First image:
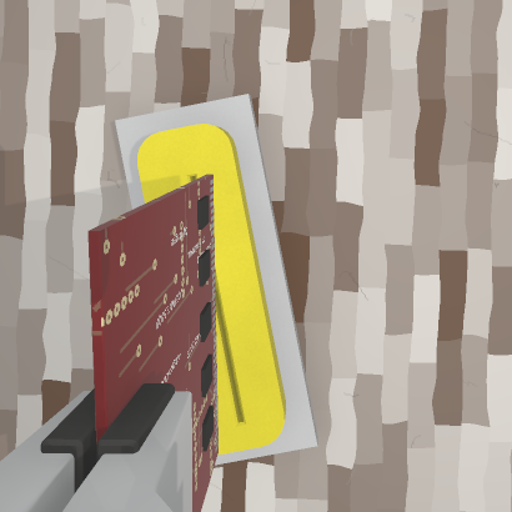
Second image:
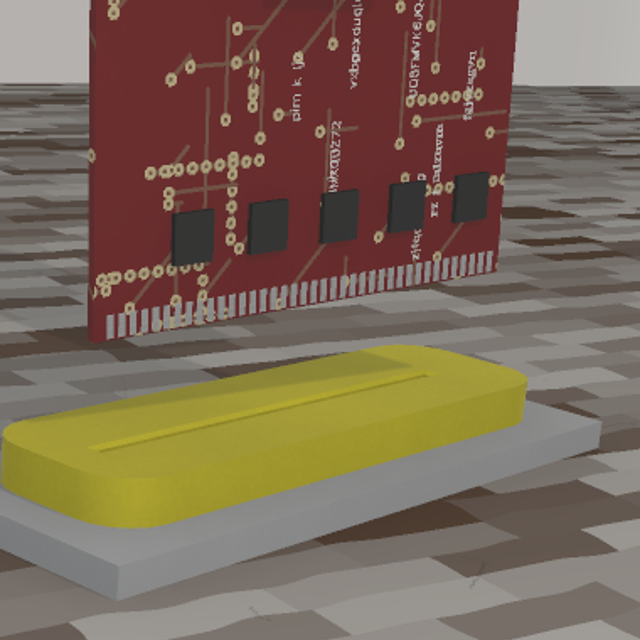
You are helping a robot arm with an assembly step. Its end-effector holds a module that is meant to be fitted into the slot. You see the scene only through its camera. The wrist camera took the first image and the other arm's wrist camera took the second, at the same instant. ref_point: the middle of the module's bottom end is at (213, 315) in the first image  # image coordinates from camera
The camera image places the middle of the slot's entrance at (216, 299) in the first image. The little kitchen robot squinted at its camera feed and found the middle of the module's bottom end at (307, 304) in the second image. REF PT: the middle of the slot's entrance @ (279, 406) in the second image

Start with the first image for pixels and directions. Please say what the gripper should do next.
Swing the module's back end 4 deg up in the image, pivoting on its leading end. Roll it 11 deg counterclockwise, as seen from its back end. Shift the module 3 mm left and 1 mm down in the image. Then guide it straight in.
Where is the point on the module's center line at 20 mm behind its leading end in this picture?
(194, 350)
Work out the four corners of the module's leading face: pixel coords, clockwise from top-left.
(207, 180), (213, 180), (218, 444), (213, 444)
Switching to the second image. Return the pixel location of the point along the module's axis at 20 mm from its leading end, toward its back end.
(313, 179)
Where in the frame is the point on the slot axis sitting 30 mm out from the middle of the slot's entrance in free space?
(296, 223)
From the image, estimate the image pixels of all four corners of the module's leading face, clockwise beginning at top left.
(98, 339), (482, 271), (488, 273), (104, 342)
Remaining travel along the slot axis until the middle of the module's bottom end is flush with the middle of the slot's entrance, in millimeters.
18 mm
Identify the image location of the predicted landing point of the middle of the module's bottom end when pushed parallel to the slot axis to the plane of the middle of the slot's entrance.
(297, 411)
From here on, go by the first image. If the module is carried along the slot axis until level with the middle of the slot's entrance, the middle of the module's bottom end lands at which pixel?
(226, 296)
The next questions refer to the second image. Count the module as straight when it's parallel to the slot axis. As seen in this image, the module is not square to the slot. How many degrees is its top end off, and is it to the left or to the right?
3 degrees, to the left
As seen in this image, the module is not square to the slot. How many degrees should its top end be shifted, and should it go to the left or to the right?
3 degrees, to the right
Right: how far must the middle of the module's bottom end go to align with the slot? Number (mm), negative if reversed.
-3
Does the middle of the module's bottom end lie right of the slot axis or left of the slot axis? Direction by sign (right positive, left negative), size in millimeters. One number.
3
